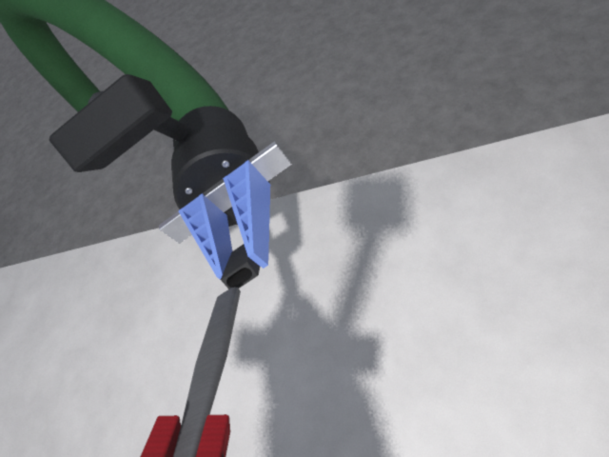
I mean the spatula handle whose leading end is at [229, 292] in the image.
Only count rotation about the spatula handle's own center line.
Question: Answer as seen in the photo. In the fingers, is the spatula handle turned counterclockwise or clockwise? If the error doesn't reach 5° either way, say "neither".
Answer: counterclockwise

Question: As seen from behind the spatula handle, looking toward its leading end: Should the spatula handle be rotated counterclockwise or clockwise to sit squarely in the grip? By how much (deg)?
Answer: clockwise, 31°

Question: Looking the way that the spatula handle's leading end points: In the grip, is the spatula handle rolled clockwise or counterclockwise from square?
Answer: counterclockwise
